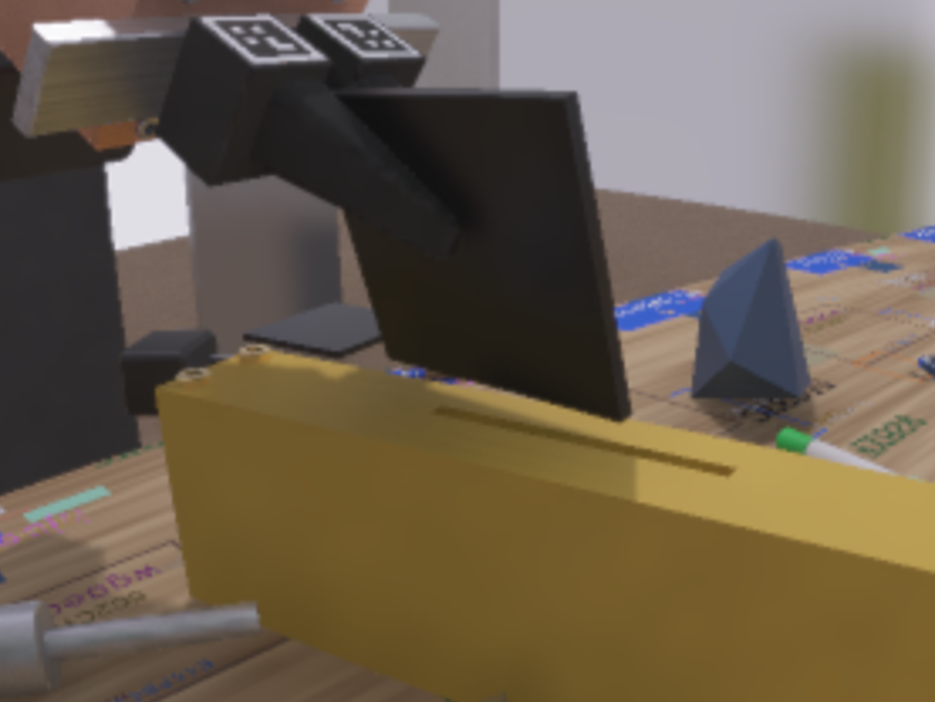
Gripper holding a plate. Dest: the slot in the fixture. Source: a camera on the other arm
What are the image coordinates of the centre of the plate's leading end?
(499, 384)
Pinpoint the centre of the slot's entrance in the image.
(573, 438)
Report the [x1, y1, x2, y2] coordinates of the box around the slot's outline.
[428, 406, 737, 477]
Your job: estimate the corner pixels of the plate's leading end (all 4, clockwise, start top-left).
(388, 360), (399, 352), (632, 414), (622, 425)
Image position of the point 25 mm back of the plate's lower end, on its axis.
(465, 249)
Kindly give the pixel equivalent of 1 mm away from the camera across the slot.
2.5
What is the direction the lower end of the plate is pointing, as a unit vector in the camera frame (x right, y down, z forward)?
[0.16, 0.77, 0.62]
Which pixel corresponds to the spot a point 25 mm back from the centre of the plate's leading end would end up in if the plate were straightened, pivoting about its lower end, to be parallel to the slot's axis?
(497, 235)
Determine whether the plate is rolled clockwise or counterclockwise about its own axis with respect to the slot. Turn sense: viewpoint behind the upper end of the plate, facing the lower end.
Clockwise
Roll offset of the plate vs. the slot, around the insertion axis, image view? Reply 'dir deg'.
cw 9
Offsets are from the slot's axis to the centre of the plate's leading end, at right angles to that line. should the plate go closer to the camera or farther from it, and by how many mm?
closer to the camera, 14.1 mm
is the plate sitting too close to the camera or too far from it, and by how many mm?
too far from the camera, 14.1 mm
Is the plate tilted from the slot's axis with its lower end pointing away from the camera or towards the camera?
Away
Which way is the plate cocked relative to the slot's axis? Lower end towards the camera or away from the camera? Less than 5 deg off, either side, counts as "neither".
Away
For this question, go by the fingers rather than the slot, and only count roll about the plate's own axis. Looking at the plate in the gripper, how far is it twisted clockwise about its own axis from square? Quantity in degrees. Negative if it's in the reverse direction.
7
